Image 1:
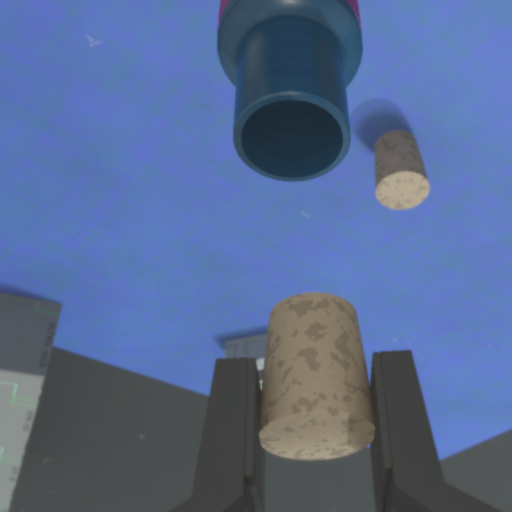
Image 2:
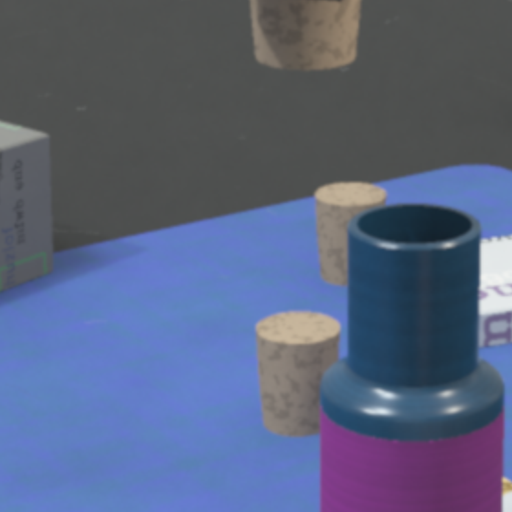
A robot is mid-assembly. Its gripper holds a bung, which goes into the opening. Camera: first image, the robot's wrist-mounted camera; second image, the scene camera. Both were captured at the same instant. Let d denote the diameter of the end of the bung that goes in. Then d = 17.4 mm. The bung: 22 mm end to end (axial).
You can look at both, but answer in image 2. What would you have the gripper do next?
Shift the bung 0.0173 m right and 0.0017 m toward the camera. Then guide it straight in.
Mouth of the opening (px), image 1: (292, 141)
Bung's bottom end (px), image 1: (313, 317)
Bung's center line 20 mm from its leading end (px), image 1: (317, 423)
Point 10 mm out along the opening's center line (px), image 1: (293, 180)
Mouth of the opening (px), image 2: (414, 223)
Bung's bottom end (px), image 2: (305, 56)
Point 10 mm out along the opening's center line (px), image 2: (415, 163)
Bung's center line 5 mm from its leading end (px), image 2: (305, 25)
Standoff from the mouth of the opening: 0.0270 m
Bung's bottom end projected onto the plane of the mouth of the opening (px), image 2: (305, 220)
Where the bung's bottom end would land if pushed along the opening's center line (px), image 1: (308, 206)
